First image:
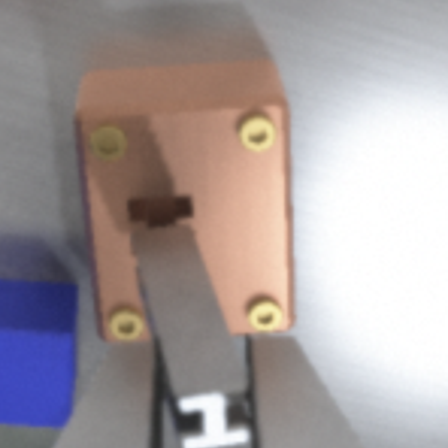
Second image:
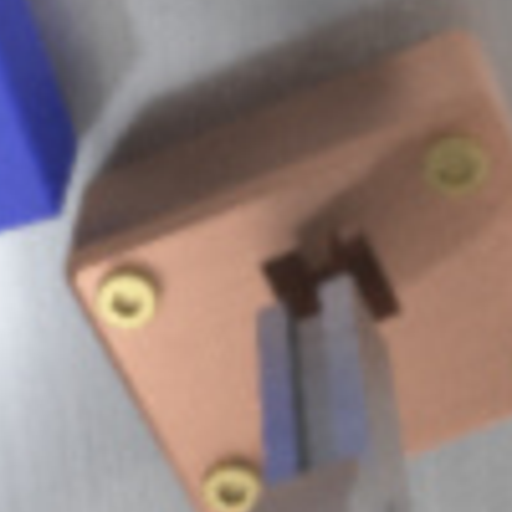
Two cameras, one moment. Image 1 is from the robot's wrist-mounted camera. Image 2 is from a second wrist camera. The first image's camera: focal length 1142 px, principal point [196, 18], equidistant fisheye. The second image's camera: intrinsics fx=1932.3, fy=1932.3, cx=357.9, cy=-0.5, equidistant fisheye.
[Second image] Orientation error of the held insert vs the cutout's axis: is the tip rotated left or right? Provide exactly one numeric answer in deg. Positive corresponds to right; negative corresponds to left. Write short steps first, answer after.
Tip at [322, 325]
10 mm back along its center line: [328, 391]
If it were straight, that would be at [323, 379]
The difference has a component of 4.8 px right
At about 11.34 px/mm, that's 4.8 / 11.34 = 0.4 mm
Its rear end leans asin(0.4 / 10) = 2° that way, so its tip points left
=> -2

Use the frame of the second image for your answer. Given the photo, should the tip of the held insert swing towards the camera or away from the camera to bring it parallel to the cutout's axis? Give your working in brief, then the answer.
If it were straight, the held insert would be seen about 29° from end-on
It's seen about 36° from end-on
Its rear end leans 36 - 29 = 7° away from the camera, so its tip points towards the camera
=> Away
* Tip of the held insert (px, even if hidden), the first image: [162, 250]
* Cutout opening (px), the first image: [161, 226]
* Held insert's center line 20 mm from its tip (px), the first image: [182, 316]
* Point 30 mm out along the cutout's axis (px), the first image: [162, 323]
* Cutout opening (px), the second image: [330, 288]
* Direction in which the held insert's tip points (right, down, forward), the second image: [-0.07, -0.45, 0.89]
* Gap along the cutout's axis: 6.6 mm
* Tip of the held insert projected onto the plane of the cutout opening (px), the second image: [321, 292]
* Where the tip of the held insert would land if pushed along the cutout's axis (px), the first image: [162, 231]
